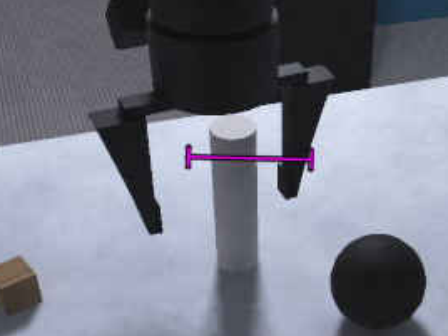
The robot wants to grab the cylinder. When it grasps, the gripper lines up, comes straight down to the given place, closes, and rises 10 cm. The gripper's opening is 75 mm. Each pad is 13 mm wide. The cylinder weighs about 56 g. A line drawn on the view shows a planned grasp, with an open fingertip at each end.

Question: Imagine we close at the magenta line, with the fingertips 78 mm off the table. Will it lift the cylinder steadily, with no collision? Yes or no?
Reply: Yes
